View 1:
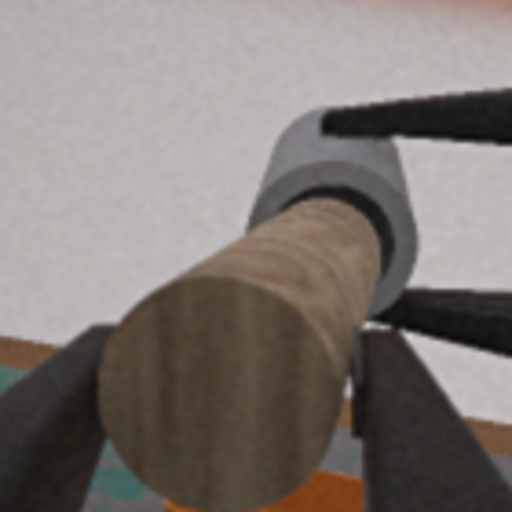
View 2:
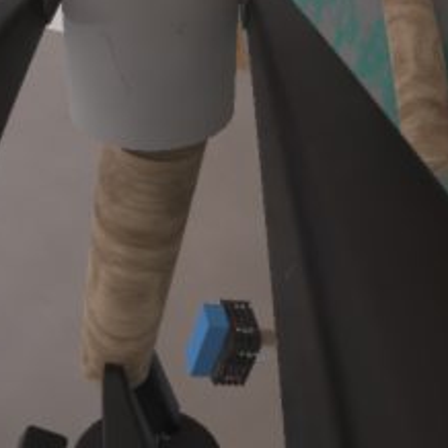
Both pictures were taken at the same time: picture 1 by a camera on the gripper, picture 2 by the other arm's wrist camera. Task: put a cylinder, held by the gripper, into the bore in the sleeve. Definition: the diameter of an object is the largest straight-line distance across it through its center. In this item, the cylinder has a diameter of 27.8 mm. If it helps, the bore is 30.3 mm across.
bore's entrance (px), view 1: (331, 245)
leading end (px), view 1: (321, 258)
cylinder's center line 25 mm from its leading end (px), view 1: (309, 273)
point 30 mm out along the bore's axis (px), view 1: (329, 286)
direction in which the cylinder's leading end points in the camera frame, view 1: [0.03, -0.25, 0.97]
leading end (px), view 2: (156, 128)
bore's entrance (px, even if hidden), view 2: (152, 105)
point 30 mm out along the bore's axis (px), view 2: (155, 197)
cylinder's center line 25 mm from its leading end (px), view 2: (143, 196)
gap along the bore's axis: 8.3 mm
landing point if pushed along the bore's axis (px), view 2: (155, 101)
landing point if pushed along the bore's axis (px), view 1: (322, 248)
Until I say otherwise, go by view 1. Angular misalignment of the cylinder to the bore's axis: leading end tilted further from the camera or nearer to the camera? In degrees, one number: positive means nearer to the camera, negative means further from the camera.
-10
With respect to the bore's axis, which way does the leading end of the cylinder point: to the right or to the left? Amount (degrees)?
5 deg right
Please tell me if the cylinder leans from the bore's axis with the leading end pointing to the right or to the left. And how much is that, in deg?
5 deg right
